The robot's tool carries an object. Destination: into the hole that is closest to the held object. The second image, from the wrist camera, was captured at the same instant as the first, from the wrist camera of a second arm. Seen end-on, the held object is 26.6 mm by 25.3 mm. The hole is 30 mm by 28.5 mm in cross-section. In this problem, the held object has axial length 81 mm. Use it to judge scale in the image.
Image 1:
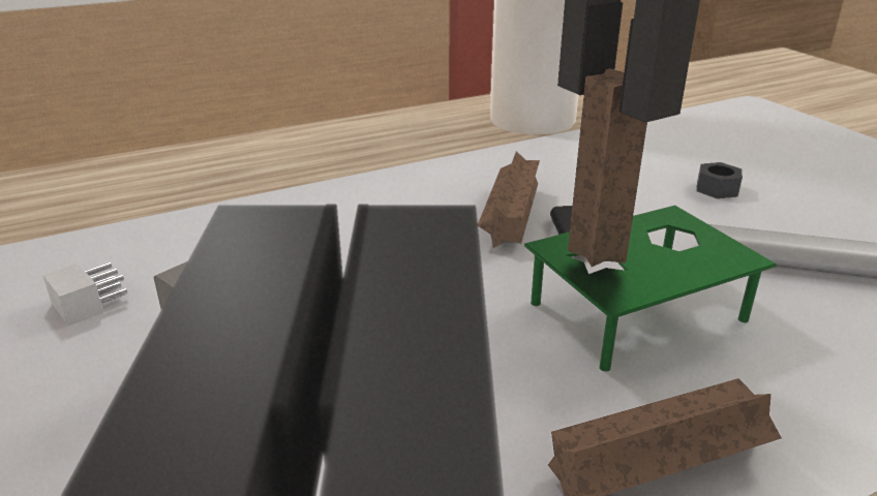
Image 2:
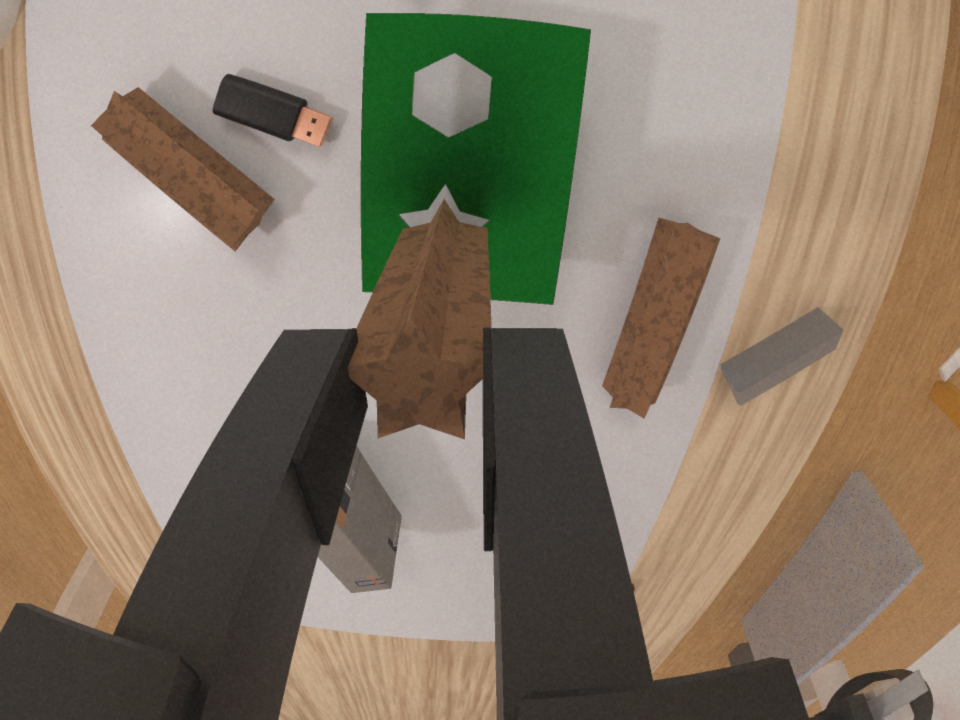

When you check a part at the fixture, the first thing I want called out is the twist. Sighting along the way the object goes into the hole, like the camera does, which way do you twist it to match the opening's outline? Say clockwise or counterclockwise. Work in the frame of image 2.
clockwise
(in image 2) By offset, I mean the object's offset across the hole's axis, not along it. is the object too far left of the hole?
no
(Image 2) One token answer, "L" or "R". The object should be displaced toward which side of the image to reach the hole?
L
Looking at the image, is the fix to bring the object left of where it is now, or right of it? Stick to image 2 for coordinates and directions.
The fix is to bring it left.
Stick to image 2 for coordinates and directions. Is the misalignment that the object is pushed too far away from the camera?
Yes
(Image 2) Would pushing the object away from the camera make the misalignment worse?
Yes
